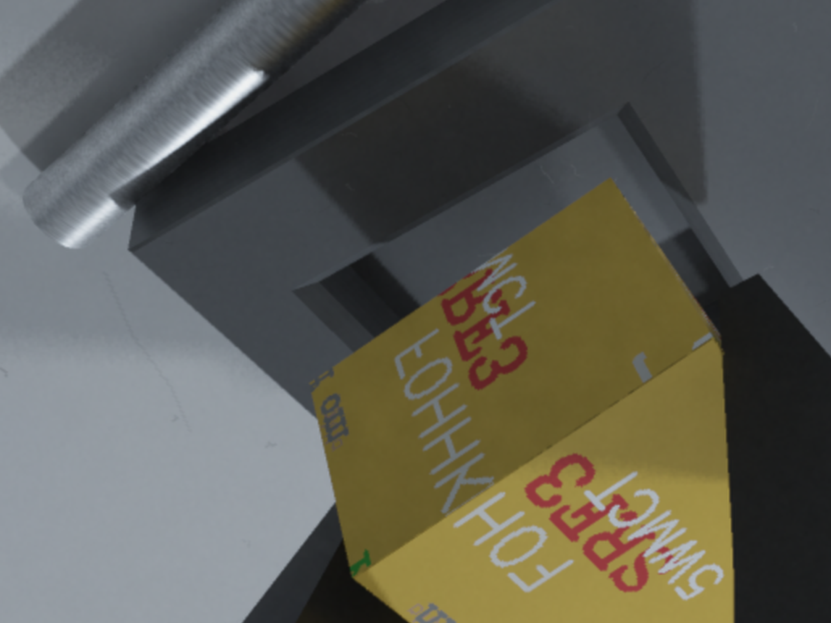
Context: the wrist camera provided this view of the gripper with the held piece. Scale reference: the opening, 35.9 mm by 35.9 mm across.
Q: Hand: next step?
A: Tilt the held piece's tail end 9° to the left and 3° further from the camera, pivoting on its leading end. Shift the held piece 1.7 mm to the right and 4.6 mm further from the camera. Then guide it straight in.

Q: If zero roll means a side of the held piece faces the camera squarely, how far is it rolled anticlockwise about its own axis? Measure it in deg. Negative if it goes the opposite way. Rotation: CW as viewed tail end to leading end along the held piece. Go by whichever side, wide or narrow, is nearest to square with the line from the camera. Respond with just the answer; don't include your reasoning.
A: 13
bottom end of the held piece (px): [550, 385]
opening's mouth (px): [554, 320]
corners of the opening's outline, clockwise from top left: [318, 293], [620, 125], [764, 343], [501, 476]
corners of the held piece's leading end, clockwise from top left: [309, 382], [610, 176], [757, 387], [500, 557]
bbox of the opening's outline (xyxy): [318, 125, 764, 476]
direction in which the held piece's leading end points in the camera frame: [-0.32, -0.58, 0.75]
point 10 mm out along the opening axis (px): [567, 382]
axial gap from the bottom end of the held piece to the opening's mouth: 14.5 mm
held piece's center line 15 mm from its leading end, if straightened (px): [572, 499]
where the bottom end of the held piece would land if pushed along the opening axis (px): [532, 292]
